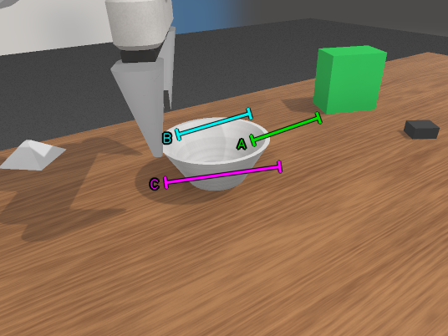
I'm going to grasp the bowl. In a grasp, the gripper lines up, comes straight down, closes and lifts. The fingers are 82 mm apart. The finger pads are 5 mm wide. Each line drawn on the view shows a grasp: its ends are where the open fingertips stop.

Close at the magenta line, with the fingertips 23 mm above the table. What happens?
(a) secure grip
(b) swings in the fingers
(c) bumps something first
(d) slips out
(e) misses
d
